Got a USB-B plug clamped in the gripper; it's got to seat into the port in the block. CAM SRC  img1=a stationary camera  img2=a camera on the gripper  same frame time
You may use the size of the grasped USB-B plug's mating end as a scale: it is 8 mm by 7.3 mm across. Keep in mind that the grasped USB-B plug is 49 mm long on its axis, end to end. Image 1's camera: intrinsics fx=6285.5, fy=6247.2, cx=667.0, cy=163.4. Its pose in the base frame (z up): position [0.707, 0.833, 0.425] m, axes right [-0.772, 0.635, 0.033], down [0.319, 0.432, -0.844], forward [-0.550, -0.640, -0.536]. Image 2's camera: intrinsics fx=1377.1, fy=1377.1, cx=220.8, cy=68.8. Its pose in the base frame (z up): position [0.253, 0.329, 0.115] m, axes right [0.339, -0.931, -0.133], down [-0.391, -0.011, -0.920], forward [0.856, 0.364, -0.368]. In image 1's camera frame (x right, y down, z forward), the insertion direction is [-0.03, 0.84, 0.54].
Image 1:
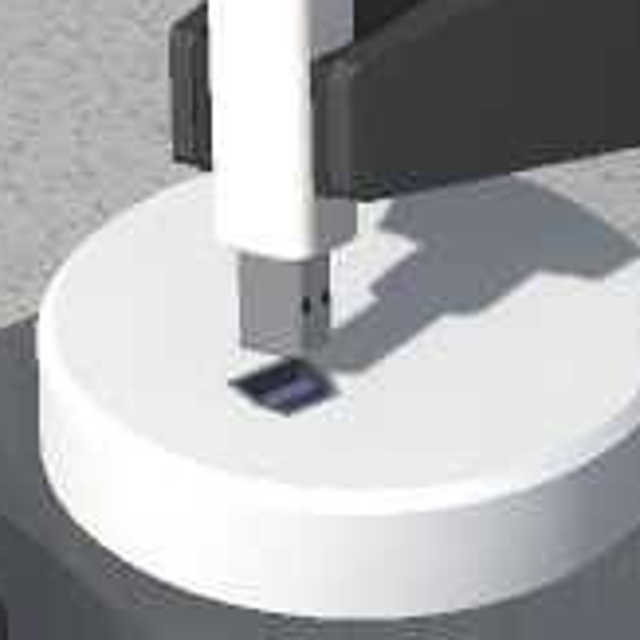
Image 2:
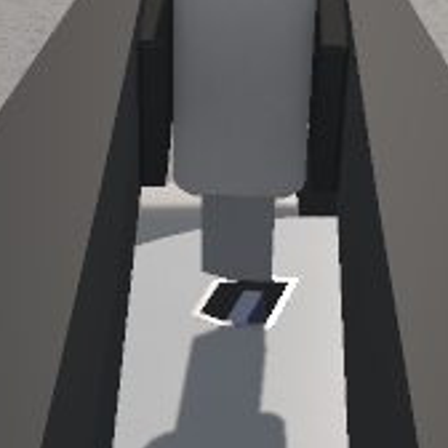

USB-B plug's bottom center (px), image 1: (289, 344)
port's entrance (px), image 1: (288, 386)
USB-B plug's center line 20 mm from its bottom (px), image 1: (284, 170)
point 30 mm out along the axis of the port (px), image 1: (288, 154)
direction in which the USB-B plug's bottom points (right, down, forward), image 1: [0.00, 0.95, 0.33]
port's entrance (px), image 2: (243, 300)
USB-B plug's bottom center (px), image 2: (236, 256)
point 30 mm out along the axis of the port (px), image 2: (204, 40)
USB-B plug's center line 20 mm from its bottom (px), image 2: (241, 98)
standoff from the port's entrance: 0.0055 m
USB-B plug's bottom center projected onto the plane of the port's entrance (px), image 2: (243, 301)
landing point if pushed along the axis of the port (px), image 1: (289, 385)
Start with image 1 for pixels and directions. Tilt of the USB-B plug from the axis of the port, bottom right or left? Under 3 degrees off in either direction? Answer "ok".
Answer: ok
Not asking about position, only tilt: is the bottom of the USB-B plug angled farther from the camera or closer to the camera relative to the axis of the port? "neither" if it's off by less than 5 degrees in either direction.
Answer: closer
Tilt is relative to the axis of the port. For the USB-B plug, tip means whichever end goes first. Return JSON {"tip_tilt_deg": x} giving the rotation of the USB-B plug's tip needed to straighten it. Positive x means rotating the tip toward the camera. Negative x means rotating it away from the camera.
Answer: {"tip_tilt_deg": -13}
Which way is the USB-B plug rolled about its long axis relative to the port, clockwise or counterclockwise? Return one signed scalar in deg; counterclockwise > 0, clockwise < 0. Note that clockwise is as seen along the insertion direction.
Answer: 18
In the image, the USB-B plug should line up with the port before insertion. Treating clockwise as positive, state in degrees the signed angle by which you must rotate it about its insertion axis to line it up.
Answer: +18°
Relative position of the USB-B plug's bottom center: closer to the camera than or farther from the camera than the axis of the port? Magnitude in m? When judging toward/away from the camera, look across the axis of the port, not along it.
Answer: 0.0001 m farther
